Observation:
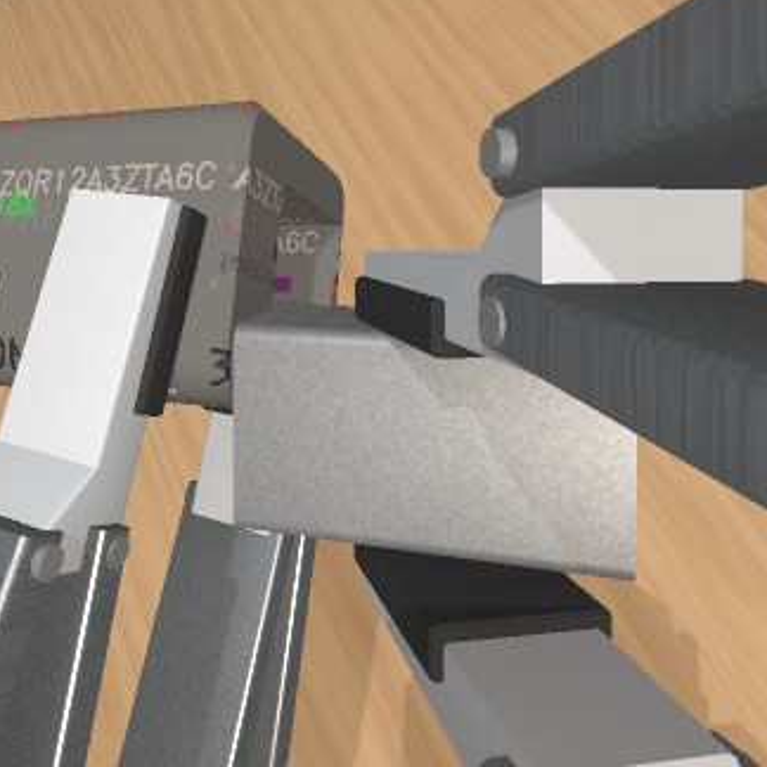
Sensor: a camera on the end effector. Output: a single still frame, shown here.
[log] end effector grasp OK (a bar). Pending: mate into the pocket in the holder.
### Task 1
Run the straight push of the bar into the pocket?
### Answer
Not yet. Tilt the bar's back end 6 degrees toward the camera, pivoting on its tip. Twist it 16 degrees clockwise, as seen from its back end. Move the bar 22.1 mm up in the image and 24.4 mm away from the camera. Then guide it straight in.

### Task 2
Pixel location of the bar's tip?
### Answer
(267, 404)

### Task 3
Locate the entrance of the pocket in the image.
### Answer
(307, 280)

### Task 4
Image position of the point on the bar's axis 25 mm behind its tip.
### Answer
(422, 417)

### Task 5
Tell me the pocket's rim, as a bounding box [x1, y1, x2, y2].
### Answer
[267, 182, 340, 367]

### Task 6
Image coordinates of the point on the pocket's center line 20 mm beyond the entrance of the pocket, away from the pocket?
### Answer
(407, 281)

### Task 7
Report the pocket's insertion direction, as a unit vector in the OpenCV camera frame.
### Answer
[-0.91, 0.02, 0.41]

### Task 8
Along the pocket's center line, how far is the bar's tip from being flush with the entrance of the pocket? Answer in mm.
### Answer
4.0 mm

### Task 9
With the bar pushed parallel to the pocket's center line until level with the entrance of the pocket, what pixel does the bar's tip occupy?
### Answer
(245, 402)

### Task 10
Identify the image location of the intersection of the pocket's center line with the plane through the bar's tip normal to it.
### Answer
(327, 280)

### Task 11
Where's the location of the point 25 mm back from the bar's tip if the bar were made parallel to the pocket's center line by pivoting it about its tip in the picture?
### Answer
(418, 418)
